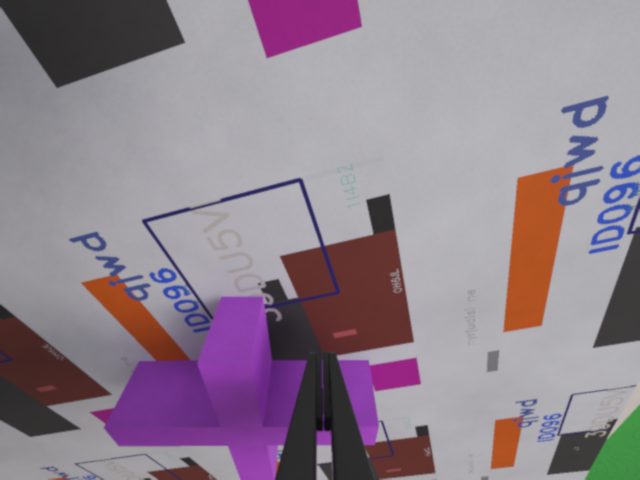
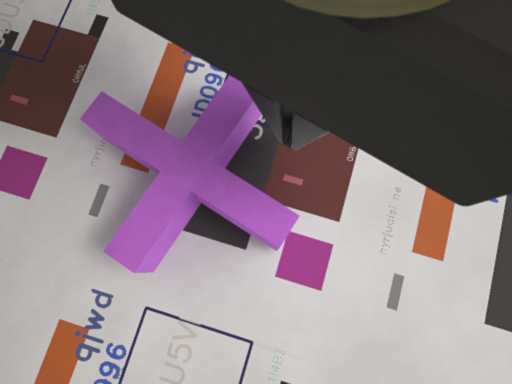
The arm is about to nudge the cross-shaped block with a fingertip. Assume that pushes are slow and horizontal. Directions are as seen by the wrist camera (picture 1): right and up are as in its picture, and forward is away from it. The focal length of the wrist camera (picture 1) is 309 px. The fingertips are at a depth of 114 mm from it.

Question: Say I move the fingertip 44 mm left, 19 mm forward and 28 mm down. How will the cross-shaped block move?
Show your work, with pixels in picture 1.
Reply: The push goes from (322, 358) to (221, 405).
In picture 1, it goes mostly left.
The center of mass is at (251, 400). Projected to the push's height, it's at (248, 412).
The push's line passes above the center of mass.
Pushing left, above the center of mass, turns it counterclockwise.
Answer: It slides, and turns counterclockwise by about 25° (seen from above).
